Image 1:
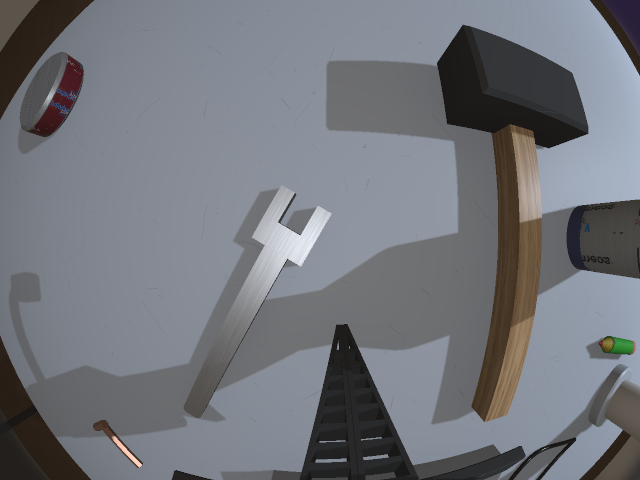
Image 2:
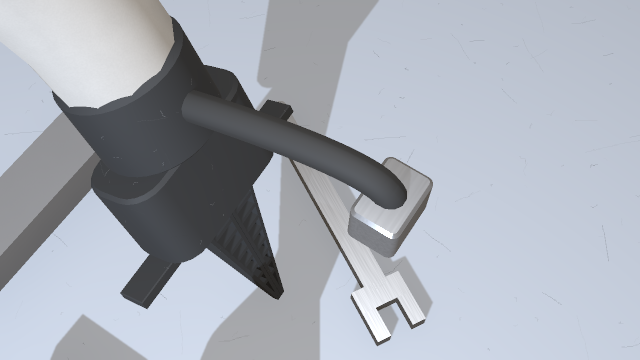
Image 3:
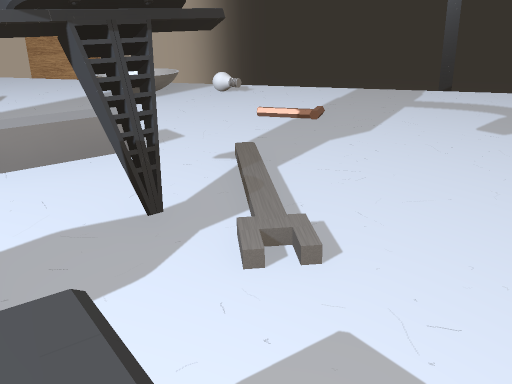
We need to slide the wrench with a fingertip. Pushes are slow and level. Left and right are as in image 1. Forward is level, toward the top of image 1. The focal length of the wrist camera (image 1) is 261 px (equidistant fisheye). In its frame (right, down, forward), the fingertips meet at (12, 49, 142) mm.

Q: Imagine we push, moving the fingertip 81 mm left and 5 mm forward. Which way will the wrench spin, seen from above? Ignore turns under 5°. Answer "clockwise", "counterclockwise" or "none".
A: none

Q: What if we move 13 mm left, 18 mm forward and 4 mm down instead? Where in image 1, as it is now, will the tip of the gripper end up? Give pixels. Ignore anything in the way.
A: (318, 295)
